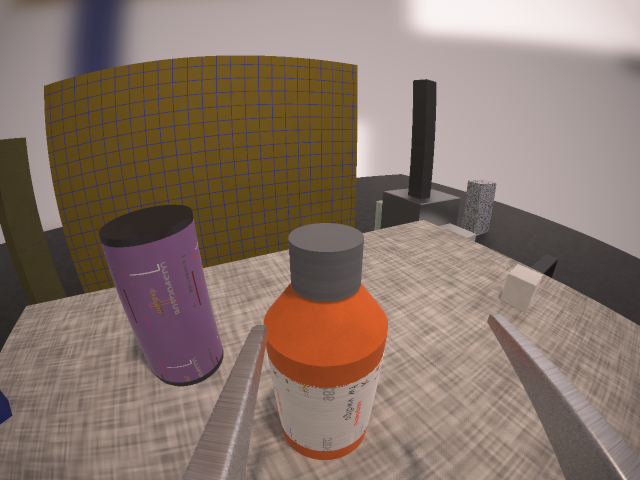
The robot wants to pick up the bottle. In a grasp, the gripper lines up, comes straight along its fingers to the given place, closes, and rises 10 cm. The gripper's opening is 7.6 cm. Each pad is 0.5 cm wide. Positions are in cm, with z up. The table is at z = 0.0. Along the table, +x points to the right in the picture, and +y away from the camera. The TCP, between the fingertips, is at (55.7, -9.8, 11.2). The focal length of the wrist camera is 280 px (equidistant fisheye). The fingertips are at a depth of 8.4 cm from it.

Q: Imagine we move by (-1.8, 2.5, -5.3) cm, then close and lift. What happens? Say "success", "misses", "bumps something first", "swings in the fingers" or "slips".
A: success

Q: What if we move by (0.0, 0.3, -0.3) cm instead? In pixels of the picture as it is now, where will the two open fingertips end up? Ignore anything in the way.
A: (270, 331) and (481, 320)

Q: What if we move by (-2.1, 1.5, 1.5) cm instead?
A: (211, 264) and (431, 262)

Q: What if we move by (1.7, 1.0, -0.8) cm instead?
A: (321, 328) and (504, 314)

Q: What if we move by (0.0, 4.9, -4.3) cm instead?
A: (290, 329) and (425, 324)

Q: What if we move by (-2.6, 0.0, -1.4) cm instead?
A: (202, 354) and (414, 355)

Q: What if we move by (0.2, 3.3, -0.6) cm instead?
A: (286, 289) and (455, 284)

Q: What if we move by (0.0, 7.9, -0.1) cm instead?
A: (290, 236) and (421, 235)

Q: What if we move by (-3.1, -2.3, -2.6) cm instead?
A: (181, 420) and (410, 427)
